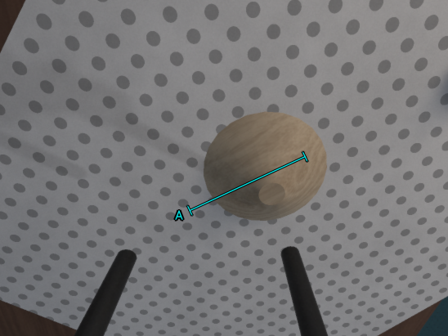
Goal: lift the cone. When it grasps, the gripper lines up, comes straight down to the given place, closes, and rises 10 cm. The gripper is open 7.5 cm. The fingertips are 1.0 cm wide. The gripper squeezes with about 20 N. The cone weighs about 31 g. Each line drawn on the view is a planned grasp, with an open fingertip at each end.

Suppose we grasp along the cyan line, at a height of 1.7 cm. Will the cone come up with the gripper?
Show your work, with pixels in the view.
Open fingertips: (189, 210) and (305, 156)
Way in: clear.
The fingers overlap it by 0.7 cm from their tips.
They meet a corner or a slope.
That's too steep for friction to hold.
Answer: No
